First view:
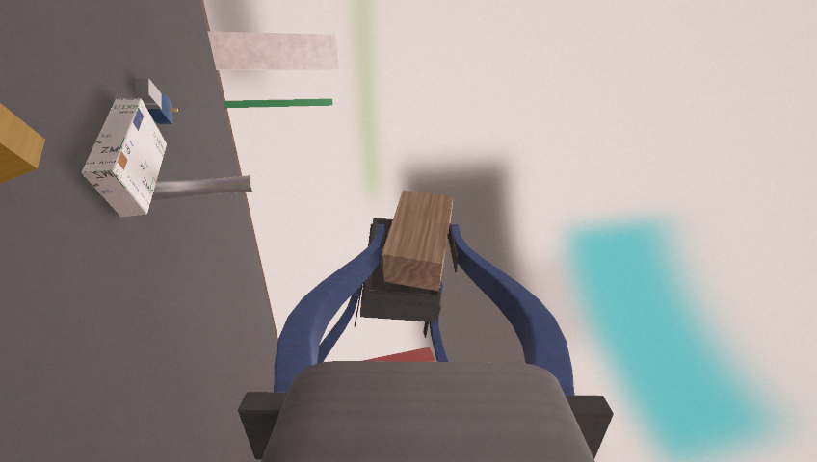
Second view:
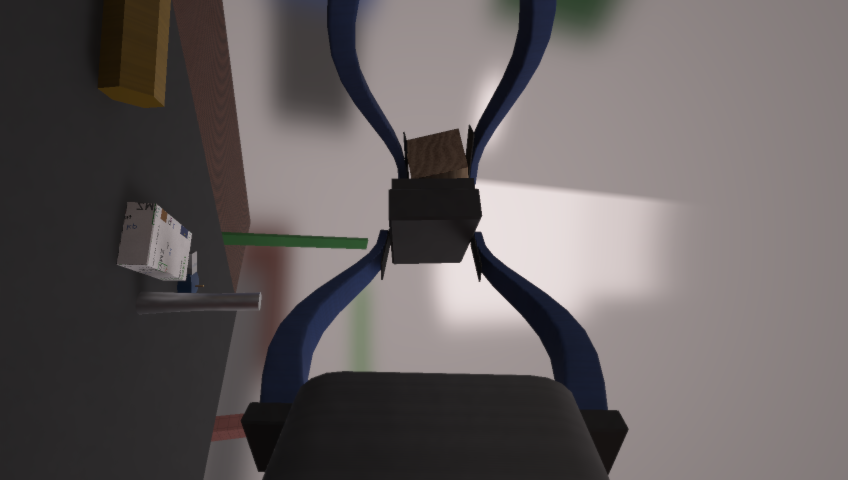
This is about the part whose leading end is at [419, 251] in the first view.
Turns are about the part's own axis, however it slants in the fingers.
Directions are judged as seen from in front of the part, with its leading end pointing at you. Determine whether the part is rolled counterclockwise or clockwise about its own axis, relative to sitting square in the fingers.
Counterclockwise
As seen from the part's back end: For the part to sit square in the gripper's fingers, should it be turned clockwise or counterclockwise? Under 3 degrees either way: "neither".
Counterclockwise
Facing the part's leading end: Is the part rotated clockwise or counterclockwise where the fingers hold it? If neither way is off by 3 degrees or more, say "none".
Counterclockwise
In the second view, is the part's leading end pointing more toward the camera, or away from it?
Toward
